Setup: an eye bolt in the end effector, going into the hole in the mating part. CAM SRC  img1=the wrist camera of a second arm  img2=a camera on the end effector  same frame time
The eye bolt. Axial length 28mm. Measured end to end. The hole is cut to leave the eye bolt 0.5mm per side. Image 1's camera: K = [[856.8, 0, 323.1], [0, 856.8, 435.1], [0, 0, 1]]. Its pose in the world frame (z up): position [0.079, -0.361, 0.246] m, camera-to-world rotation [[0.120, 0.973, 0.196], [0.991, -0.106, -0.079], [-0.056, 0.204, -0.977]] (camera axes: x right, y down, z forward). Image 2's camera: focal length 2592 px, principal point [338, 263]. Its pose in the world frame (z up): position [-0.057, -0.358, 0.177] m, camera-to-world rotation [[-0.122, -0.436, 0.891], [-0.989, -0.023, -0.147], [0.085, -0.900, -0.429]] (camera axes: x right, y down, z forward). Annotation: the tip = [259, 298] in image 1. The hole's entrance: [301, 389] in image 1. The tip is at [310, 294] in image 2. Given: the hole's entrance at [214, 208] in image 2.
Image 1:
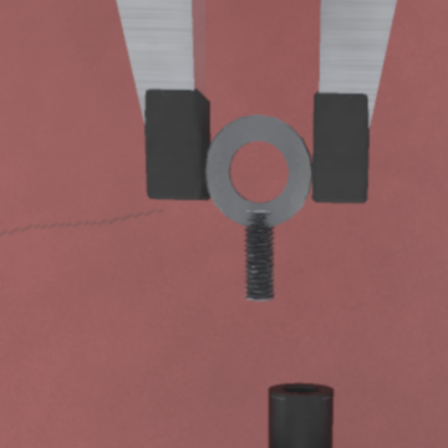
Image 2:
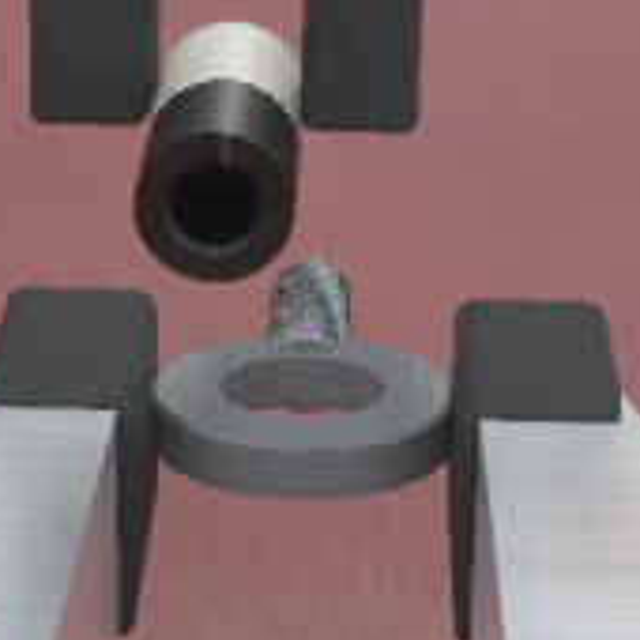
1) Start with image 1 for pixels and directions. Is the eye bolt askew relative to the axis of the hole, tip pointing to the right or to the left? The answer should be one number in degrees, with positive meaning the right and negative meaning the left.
0

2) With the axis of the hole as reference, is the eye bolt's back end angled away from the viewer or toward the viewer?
Toward
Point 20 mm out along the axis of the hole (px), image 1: [302, 265]
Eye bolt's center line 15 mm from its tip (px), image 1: [259, 202]
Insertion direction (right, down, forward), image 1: [-0.02, 0.97, 0.25]
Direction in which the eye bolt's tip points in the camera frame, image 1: [-0.02, 0.95, 0.32]
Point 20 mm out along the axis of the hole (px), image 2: [194, 333]
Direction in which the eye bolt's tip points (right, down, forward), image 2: [0.01, -0.32, 0.95]
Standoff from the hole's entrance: 0.0147 m
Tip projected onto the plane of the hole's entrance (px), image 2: [316, 206]
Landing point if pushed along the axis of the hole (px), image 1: [259, 388]
